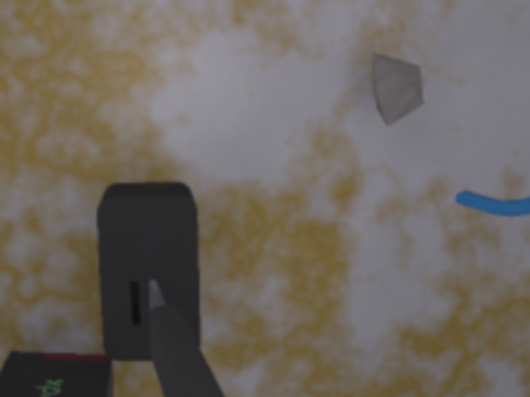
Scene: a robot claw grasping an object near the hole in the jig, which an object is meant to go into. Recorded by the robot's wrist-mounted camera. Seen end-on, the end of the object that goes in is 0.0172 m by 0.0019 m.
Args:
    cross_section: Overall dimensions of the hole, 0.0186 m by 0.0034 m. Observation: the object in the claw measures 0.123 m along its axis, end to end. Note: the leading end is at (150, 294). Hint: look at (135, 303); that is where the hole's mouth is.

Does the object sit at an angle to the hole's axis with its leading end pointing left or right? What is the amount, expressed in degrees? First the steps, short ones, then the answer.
Leading end at (150, 294)
50 mm back along its center line: (169, 341)
If it were straight, that would be at (150, 342)
The difference has a component of 18.3 px right
At about 3.13 px/mm, that's 18.3 / 3.13 = 5.8 mm
Its tail end leans asin(5.8 / 50) = 7° that way, so its leading end points left
Final answer: 7 deg left
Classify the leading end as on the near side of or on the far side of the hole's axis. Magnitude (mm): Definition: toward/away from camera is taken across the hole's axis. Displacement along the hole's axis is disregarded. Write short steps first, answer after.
Leading end at (150, 294), hole at (135, 303)
Gap along the axis ≈ 0.6 mm
Pushed straight in, it lands at (150, 294)
Its miss has a component of 9.4 px to the near side
Scale that way ≈ 2.37 px/mm
Offset = 9.4 / 2.37 = 4.0 mm
Final answer: 4.0 mm to the near side
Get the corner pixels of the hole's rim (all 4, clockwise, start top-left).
(130, 281), (139, 280), (140, 324), (132, 325)
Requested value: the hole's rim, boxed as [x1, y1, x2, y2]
[130, 280, 140, 325]
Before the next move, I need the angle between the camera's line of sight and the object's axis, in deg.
19
